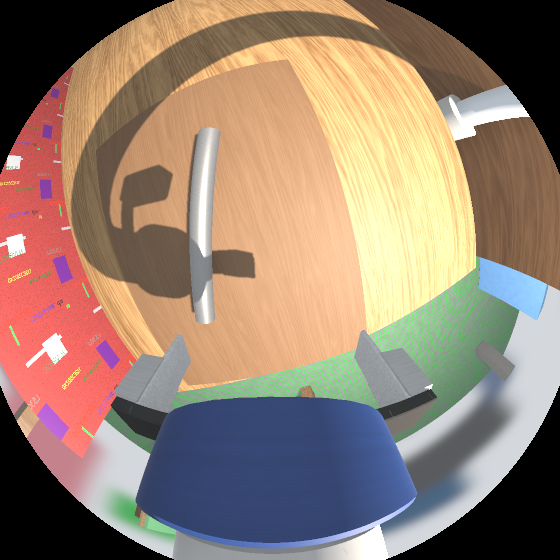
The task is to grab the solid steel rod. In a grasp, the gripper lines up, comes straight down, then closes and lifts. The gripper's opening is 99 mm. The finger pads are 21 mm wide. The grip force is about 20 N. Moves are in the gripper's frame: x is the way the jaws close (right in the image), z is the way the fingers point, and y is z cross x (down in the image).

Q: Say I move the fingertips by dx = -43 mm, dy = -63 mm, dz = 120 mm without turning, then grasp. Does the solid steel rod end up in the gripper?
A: Yes.
